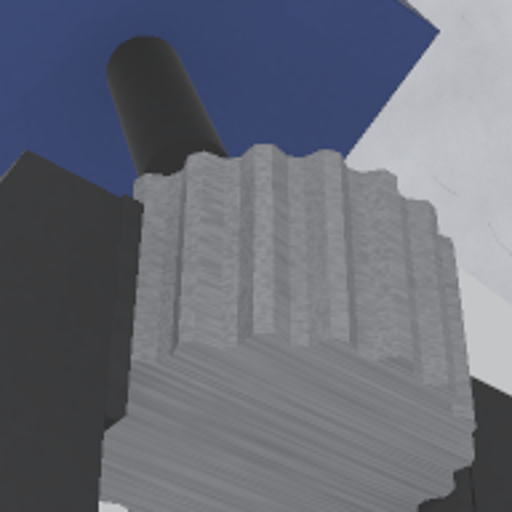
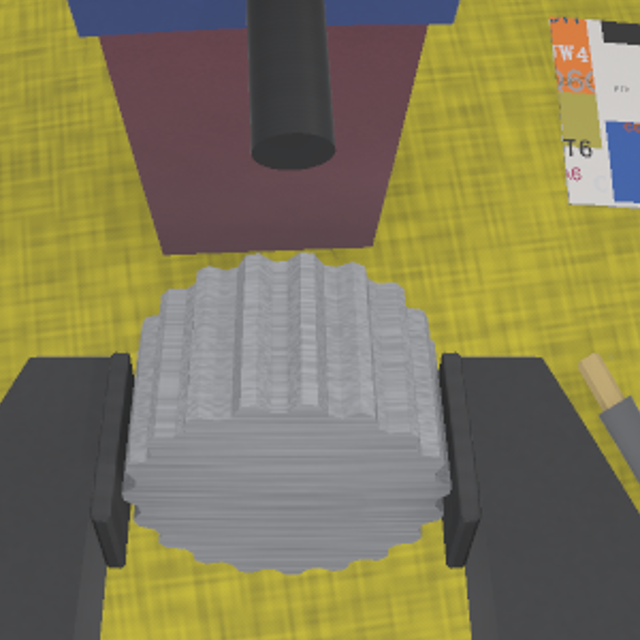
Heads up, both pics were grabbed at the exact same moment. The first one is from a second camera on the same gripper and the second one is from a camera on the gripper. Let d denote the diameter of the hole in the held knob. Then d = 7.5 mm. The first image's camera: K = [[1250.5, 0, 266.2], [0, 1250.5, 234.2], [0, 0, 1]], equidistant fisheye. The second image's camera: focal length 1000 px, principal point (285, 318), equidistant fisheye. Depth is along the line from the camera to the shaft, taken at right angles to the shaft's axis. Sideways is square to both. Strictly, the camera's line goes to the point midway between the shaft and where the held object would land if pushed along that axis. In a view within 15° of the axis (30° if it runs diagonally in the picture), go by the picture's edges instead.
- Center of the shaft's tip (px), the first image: (188, 181)
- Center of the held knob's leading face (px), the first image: (269, 276)
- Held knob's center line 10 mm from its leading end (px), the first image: (269, 405)
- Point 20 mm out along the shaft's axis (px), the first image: (243, 312)
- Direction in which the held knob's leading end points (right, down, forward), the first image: [0.00, -0.75, 0.66]
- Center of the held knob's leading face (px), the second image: (286, 357)
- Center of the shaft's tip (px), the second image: (293, 152)
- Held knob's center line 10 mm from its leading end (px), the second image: (286, 460)
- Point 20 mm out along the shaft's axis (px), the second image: (305, 382)
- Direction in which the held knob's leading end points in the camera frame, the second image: [0.00, -0.75, 0.66]
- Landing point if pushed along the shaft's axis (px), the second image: (277, 163)
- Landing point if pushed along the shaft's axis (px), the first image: (218, 167)

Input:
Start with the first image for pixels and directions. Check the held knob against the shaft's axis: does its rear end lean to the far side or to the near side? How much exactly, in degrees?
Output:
16° to the far side

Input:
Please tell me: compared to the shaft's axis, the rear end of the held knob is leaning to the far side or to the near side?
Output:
Far side

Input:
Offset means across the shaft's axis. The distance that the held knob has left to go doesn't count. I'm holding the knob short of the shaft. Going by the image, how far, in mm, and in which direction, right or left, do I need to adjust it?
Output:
2.5 mm, left

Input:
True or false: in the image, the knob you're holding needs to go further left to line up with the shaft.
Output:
True

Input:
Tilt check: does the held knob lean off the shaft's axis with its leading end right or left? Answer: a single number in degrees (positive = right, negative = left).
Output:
19

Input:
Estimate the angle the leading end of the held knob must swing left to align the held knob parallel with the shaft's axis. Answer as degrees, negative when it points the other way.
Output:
19
